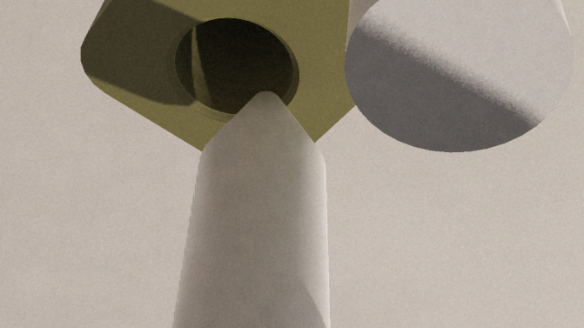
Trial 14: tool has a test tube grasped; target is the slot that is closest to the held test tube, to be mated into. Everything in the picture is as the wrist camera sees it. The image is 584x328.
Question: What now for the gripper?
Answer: Tilt the test tube's rear end 4° to the left and 3° further from the camera, pivoting on its tip. Move the test tube 6 mm to the left and 4 mm nearer to the camera. Then push it straight in.
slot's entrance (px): [232, 72]
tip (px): [266, 102]
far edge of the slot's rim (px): [223, 116]
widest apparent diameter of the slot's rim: 120 px
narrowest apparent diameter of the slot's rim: 95 px
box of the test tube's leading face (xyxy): [252, 91, 280, 114]
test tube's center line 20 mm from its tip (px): [260, 194]
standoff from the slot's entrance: 0 mm
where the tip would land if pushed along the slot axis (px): [266, 101]
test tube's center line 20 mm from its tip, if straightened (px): [248, 197]
